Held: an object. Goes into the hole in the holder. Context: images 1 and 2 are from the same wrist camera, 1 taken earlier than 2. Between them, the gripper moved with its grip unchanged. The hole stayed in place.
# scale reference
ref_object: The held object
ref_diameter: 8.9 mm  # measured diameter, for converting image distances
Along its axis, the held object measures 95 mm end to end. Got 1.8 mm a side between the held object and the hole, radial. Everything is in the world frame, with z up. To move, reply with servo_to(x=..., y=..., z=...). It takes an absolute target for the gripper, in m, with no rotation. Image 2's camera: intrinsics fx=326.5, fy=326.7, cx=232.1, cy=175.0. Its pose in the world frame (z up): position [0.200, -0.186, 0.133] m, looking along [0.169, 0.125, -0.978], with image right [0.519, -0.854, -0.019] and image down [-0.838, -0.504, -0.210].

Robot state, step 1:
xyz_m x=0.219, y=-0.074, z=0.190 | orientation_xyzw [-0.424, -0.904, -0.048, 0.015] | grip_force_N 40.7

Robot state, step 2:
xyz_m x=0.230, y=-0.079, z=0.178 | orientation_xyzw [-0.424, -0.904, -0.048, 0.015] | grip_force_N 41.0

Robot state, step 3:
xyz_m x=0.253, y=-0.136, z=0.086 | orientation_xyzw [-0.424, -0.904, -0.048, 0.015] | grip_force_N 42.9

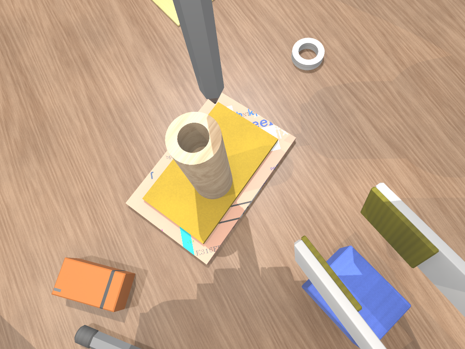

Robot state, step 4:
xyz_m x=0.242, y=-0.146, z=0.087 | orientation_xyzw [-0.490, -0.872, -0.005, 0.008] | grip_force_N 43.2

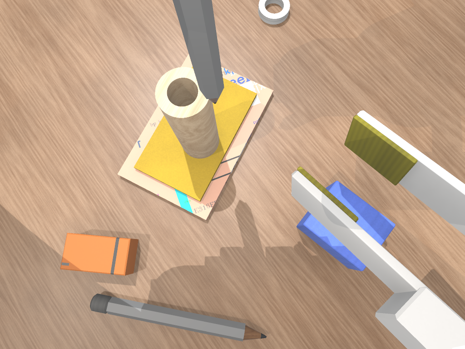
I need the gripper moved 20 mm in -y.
servo_to(x=0.242, y=-0.166, z=0.087)
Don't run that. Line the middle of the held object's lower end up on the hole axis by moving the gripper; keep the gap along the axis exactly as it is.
servo_to(x=0.239, y=-0.132, z=0.087)
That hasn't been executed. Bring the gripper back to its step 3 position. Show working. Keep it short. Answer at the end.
Now at x=0.242, y=-0.146, z=0.087
Move by x=0.011, y=0.010, z=-0.001
x: 0.242 + 0.011 = 0.253
y: -0.146 + 0.010 = -0.136
z: 0.087 - 0.001 = 0.086
=> servo_to(x=0.253, y=-0.136, z=0.086)
